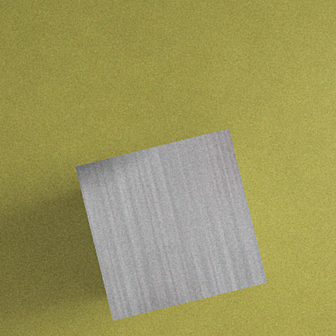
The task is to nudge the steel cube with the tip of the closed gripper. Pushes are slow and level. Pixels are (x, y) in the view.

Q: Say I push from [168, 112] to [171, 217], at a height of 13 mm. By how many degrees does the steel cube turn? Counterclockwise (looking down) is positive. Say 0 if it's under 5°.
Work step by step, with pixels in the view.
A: In the view, it goes mostly down.
The center of mass is at [172, 224].
The push's line passes through the center of mass.
Pushing down, through the center of mass, slides it with almost no turn.
Answer: 0
